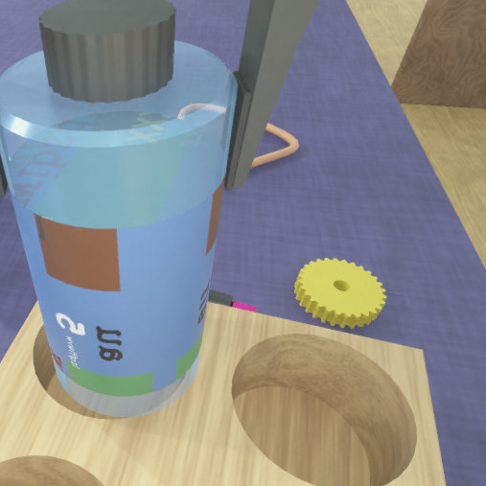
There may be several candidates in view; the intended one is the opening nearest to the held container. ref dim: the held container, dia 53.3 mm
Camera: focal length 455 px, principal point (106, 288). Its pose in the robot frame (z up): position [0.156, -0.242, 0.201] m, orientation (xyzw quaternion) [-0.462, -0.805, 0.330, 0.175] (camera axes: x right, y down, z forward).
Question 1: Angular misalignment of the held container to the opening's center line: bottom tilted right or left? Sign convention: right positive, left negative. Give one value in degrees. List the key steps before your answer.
Bottom at (126, 354)
50 mm back along its center line: (120, 254)
If it were straight, that would be at (127, 254)
The difference has a component of 7.2 px left
At about 3.41 px/mm, that's 7.2 / 3.41 = 2.1 mm
Its top leans asin(2.1 / 50) = 2° that way, so its bottom points right
Answer: 2
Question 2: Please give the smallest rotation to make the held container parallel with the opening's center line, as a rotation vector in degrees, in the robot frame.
[-2, -1, 0]
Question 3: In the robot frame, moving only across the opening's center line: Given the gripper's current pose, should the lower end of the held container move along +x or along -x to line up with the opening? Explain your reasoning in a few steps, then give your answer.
Move right ≈ -5.8 mm, along [-0.50, 0.86, 0.00]
Move farther from the camera ≈ 6.4 mm, along [-0.86, -0.50, 0.00]
x: -5.8 × -0.5 + 6.4 × -0.86 = -2.6 mm
Answer: -x
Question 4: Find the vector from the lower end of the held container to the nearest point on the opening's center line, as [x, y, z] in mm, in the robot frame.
[-2.6, -8.2, 0.0]
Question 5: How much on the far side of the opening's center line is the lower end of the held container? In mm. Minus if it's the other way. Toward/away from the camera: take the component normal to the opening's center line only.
-6.4
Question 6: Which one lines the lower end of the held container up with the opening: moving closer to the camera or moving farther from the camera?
farther
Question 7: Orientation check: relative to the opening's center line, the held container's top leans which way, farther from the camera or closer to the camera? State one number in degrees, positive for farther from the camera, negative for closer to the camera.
0
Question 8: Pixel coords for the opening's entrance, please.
(110, 347)
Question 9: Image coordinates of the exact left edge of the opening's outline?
(33, 347)
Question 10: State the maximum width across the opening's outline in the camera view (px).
156
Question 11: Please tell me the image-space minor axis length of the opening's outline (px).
127
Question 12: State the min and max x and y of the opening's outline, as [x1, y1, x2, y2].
[32, 291, 189, 419]
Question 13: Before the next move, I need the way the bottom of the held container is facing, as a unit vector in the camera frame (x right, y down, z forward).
[0.06, 0.69, 0.72]
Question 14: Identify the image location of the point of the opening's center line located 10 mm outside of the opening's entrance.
(110, 331)
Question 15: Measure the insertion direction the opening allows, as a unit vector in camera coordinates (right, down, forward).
[0.02, 0.69, 0.72]
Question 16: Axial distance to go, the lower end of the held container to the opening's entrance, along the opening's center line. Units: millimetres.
4.4 mm
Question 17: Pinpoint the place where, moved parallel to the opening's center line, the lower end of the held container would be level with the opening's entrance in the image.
(126, 361)
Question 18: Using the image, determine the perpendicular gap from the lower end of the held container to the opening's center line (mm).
8.6
